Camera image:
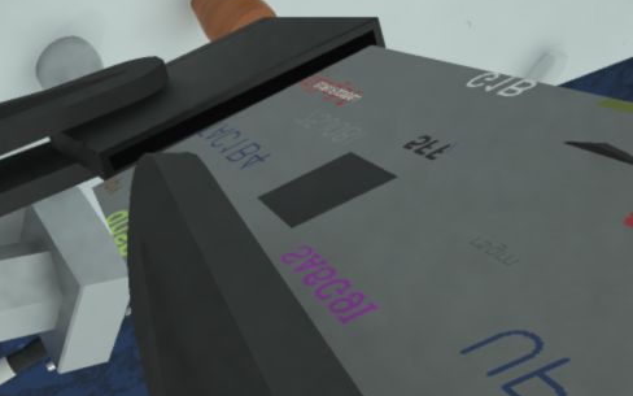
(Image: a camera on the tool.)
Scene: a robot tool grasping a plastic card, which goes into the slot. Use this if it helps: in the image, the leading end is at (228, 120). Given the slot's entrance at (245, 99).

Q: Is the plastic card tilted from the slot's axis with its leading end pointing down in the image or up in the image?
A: up
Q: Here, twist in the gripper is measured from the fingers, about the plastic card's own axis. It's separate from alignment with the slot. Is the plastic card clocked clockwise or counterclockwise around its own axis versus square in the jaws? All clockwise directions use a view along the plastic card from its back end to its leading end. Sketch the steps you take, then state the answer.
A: Across its leading end, its midline runs from (99, 186) to (364, 51)
Square in the fingers, that would run from (84, 124) to (371, 116)
So it's rolled about 27° counterclockwise
Answer: counterclockwise
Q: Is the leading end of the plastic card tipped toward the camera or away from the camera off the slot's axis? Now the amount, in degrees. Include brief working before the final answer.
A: Leading end at (228, 120)
50 mm back along its center line: (372, 216)
If it were straight, that would be at (450, 181)
The difference has a component of 56.7 px toward the camera
At about 7.54 px/mm, that's 56.7 / 7.54 = 7.5 mm
Its back end leans asin(7.5 / 50) = 9° that way, so its leading end points away from the camera
Answer: 9° away
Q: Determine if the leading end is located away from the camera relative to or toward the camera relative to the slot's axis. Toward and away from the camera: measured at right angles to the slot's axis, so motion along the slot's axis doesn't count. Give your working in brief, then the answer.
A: Leading end at (228, 120), slot at (245, 99)
Gap along the axis ≈ 5.2 mm
Pushed straight in, it lands at (214, 116)
Its miss has a component of 25.1 px toward the camera
Scale that way ≈ 4.88 px/mm
Offset = 25.1 / 4.88 = 5.1 mm
Answer: toward
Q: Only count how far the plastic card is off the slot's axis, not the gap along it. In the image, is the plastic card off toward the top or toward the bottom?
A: Bottom
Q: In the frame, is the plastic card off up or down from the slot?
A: down
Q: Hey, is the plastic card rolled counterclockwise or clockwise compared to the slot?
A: counterclockwise
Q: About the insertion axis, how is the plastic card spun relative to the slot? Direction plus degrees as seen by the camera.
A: CCW 5°
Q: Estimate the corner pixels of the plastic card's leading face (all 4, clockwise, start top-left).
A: (98, 183), (363, 48), (365, 53), (100, 188)
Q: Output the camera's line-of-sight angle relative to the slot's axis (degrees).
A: 30
